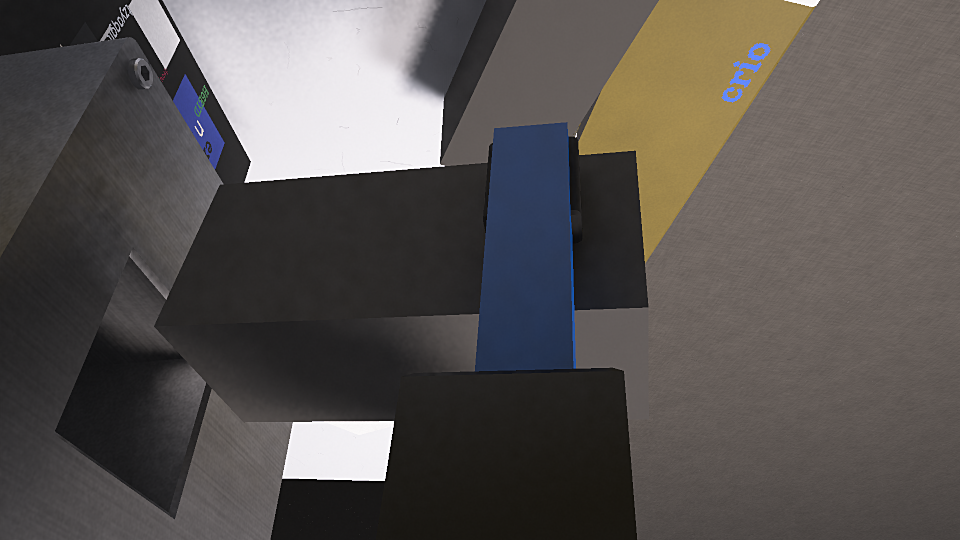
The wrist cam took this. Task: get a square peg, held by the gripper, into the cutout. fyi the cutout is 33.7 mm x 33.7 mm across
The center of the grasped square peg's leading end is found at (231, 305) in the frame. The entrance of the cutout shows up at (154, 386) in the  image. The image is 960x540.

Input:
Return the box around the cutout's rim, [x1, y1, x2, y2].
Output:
[60, 255, 218, 512]

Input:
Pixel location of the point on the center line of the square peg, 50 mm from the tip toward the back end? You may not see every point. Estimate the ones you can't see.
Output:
(485, 294)

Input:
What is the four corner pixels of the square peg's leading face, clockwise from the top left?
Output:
(219, 184), (287, 290), (243, 422), (153, 326)

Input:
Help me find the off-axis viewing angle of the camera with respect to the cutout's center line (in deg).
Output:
57.4°

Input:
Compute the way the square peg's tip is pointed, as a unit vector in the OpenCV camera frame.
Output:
[-0.98, 0.05, 0.20]

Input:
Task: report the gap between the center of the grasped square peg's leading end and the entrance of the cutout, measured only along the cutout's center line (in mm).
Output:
11.0 mm

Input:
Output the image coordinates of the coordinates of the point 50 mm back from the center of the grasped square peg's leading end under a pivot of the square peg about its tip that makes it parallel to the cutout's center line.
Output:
(488, 281)

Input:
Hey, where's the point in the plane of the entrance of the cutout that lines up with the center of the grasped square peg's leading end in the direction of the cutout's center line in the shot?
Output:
(178, 310)

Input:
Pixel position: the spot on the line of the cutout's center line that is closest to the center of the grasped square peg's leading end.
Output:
(211, 381)

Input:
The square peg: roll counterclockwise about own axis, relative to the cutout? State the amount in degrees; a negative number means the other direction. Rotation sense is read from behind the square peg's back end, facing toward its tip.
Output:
-1.0

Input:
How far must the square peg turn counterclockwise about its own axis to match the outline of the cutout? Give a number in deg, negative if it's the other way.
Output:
1.0

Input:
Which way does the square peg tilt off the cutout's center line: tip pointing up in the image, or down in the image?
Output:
Up

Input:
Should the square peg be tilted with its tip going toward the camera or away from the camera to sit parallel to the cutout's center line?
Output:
Toward

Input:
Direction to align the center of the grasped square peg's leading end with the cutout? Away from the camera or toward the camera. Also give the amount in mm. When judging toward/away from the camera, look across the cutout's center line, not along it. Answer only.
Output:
Toward, 9.2 mm

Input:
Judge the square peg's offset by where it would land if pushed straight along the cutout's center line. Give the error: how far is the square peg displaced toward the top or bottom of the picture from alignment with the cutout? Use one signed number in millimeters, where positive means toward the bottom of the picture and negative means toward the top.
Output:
-13.8 mm
